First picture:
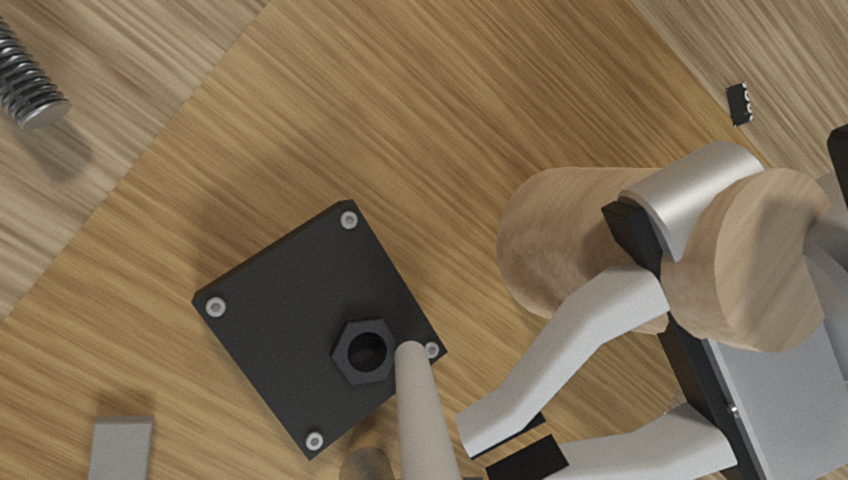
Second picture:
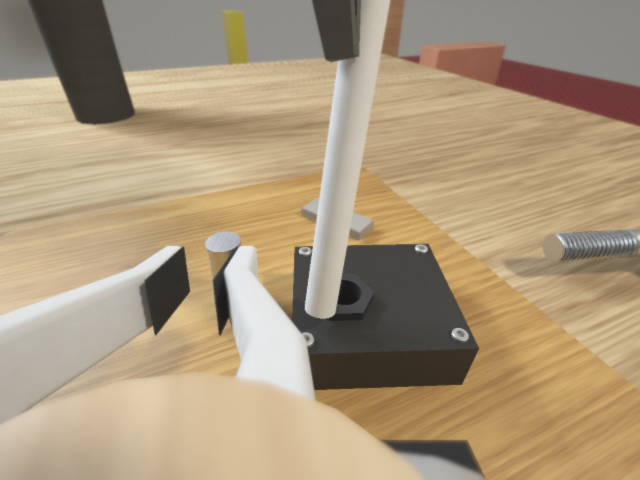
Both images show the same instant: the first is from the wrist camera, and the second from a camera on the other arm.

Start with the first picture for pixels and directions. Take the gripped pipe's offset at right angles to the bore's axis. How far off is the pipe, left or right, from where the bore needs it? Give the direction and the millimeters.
15 mm right
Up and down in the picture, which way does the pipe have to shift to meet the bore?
Up
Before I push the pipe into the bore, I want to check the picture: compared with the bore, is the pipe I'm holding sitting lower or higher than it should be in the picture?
lower
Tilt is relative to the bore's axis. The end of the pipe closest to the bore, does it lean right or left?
It leans right.
